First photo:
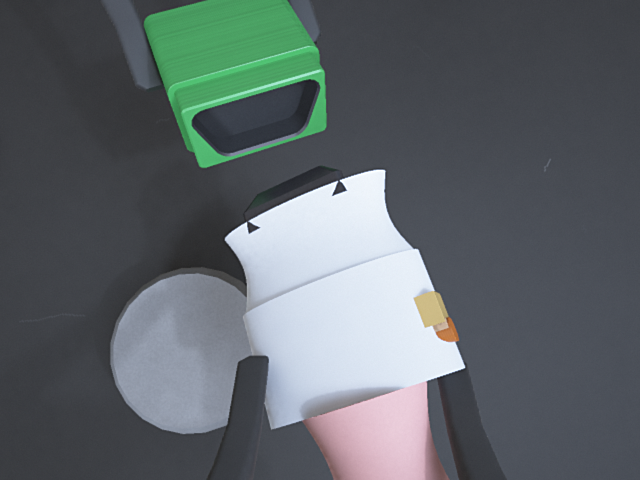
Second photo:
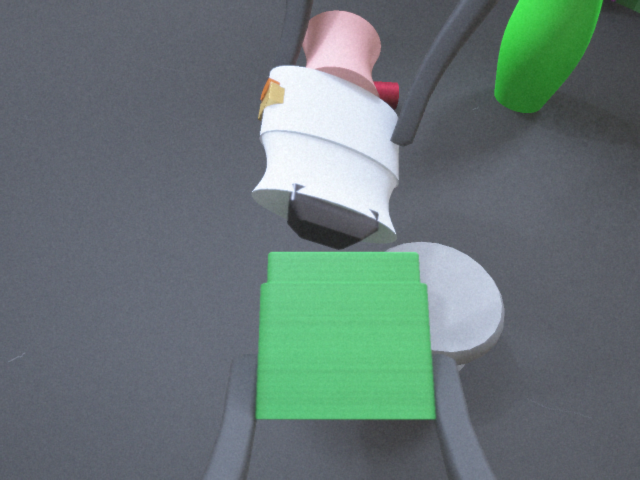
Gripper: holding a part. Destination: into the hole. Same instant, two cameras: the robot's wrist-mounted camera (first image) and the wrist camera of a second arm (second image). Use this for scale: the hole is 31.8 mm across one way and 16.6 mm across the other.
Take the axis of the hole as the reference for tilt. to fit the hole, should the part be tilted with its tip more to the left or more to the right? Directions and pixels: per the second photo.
right

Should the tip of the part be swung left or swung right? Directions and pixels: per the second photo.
It should be swung right.

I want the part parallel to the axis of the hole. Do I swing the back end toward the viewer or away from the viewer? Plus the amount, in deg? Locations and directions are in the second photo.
Toward, 15.8°

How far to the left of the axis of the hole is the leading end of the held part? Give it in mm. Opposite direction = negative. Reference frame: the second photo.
4.3

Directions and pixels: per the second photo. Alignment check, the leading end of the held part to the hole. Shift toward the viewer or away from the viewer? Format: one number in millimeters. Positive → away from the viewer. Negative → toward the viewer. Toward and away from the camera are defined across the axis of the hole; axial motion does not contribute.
-13.9

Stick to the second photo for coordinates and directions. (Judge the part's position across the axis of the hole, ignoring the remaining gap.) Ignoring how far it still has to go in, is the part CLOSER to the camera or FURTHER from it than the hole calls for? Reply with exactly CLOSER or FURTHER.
FURTHER

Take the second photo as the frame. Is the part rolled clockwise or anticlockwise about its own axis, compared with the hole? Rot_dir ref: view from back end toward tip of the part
Anticlockwise

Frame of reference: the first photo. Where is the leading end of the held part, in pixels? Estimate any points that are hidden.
(294, 184)

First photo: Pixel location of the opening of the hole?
(260, 121)

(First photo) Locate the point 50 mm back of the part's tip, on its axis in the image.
(354, 370)

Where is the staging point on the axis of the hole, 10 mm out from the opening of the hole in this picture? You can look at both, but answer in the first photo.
(273, 148)

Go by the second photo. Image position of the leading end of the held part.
(325, 236)

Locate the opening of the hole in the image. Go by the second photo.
(341, 262)

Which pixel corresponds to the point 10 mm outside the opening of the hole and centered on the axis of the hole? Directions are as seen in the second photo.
(341, 225)

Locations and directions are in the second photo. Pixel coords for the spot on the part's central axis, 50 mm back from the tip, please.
(335, 114)

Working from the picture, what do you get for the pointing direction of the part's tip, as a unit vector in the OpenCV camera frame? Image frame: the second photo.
[-0.07, 0.84, -0.54]

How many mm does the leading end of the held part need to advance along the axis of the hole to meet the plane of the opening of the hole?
11.4 mm

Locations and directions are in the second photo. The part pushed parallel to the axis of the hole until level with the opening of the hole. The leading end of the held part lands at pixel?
(326, 275)

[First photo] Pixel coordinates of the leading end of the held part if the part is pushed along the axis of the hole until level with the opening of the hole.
(280, 155)

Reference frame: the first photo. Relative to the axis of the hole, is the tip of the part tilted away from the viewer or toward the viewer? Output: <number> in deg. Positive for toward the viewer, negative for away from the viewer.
14.6

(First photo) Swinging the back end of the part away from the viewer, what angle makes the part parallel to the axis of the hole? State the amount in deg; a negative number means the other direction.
-14.6
